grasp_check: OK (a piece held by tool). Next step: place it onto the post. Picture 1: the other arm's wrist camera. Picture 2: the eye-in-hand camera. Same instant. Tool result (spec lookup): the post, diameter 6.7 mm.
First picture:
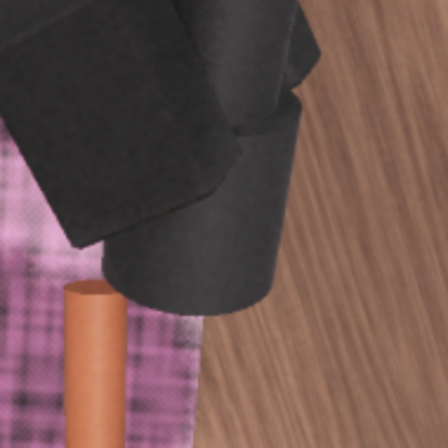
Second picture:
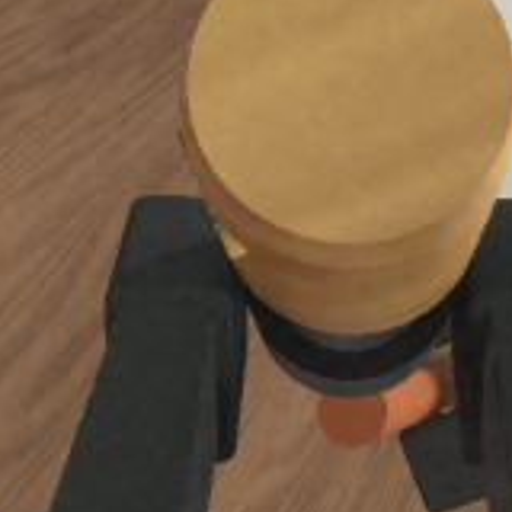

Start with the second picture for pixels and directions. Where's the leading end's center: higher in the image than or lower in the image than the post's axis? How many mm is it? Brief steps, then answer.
Leading end at [349, 303], post at [351, 411]
Gap along the axis ≈ 2.4 mm
Pushed straight on, it lands at [355, 302]
Its miss has a component of 108.7 px up in the image
Scale that way ≈ 10.76 px/mm
Offset = 108.7 / 10.76 = 10.1 mm
=> higher, 10.1 mm
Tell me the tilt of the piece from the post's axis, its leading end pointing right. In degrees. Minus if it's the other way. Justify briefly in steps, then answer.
Leading end at [349, 303]
50 mm back along its center line: [350, 200]
If it were straight, that would be at [176, 318]
The difference has a component of 166.0 px right
At about 14.85 px/mm, that's 166.0 / 14.85 = 11.2 mm
Its back end leans asin(11.2 / 50) = 13° that way, so its leading end points left
=> -13
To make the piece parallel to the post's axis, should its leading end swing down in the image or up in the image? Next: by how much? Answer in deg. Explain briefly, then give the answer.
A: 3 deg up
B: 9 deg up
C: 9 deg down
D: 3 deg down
Leading end at [349, 303]
50 mm back along its center line: [350, 200]
If it were straight, that would be at [176, 318]
The difference has a component of 117.9 px up in the image
At about 15.43 px/mm, that's 117.9 / 15.43 = 7.6 mm
Its back end leans asin(7.6 / 50) = 9° that way, so its leading end points down in the image
=> B
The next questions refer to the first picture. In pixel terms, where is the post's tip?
[95, 287]
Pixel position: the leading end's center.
[187, 273]
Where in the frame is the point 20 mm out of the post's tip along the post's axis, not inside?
[96, 86]
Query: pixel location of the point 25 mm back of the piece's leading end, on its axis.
[217, 23]
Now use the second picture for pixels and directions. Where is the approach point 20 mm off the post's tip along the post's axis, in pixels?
[297, 430]
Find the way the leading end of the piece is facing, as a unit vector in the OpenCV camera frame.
[0.03, 0.18, 0.98]
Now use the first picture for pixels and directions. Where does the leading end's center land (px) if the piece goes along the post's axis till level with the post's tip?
[186, 297]
